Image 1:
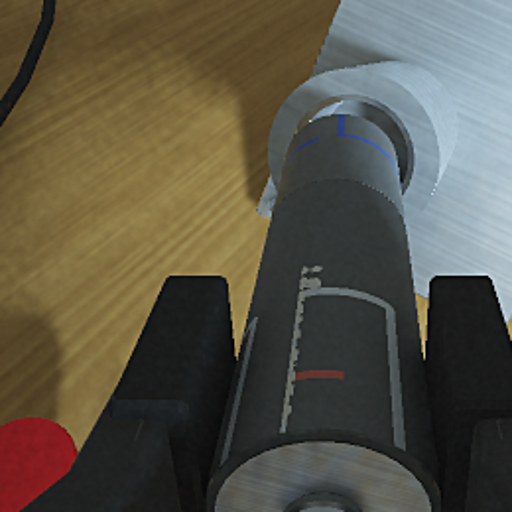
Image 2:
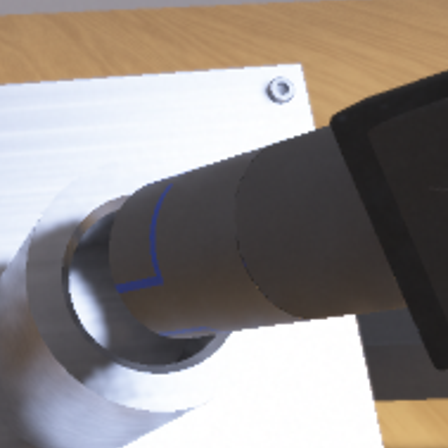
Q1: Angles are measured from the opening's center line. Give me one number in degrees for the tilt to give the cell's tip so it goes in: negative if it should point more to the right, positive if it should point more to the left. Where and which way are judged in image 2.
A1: -18.7°
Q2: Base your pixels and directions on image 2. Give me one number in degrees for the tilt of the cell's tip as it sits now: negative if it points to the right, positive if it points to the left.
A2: +18.7°
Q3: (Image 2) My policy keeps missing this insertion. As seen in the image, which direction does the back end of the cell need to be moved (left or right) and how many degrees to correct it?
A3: Left, 18.7 degrees
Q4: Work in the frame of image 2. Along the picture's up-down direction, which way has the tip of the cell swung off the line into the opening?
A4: Upward
